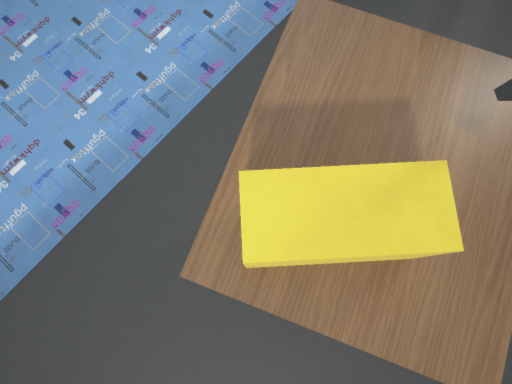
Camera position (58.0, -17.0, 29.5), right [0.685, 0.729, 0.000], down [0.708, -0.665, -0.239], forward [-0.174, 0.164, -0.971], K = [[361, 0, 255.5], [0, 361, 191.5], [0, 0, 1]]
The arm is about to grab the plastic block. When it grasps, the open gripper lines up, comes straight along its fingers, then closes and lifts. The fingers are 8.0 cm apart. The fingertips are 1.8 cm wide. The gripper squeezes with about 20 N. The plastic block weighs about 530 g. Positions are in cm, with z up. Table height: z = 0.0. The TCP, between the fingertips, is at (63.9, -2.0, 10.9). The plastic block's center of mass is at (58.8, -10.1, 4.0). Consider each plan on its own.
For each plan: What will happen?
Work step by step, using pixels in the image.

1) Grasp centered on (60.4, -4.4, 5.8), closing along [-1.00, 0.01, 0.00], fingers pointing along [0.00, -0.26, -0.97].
Open fingertips: (371, 137) and (460, 220)
Their height above the table: 5.8 cm
Way in: clear.
The fingers overlap it by 2.3 cm from their tips.
They meet a corner or a slope.
That's too steep for friction to hold.
Answer: It slips out as the fingers close.

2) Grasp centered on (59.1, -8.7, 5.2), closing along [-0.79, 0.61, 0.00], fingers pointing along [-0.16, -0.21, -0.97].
Open fingertips: (346, 152) and (365, 266)
Their height above the table: 5.2 cm
Way in: clear.
The fingers overlap it by 3.1 cm from their tips.
Width at the pads: 5.6 cm
Once gripped, the pads press on it head-on.
Weight: about 530 g
Center of mass: (334, 220)
The pads can hold that.
Answer: It's held firmly, and lifts cleanly.

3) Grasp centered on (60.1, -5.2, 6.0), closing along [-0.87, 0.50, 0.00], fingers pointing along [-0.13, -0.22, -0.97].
Open fingertips: (386, 127) and (425, 238)
Their height above the table: 6.0 cm
Way in: a finger hits the plastic block at (459, 231).
Answer: A finger hits the plastic block on the way in.

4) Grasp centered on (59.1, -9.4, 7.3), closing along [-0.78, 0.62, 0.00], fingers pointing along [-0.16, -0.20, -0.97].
Open fingertips: (347, 149) and (366, 274)
Their height above the table: 7.3 cm
Way in: clear.
The fingers overlap it by 1.0 cm from their tips.
Width at the pads: 5.6 cm
Once gripped, the pads press on it head-on.
Weight: about 530 g
Center of mass: (334, 220)
The pads can hold that.
Answer: It's held firmly, and lifts cleanly.

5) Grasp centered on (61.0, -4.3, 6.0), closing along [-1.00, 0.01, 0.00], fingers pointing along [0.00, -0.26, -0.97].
Open fingertips: (379, 140) and (469, 224)
Their height above the table: 6.0 cm
Way in: clear.
The fingers overlap it by 2.1 cm from their tips.
They meet a corner or a slope.
That's too steep for friction to hold.
Answer: It slips out as the fingers close.
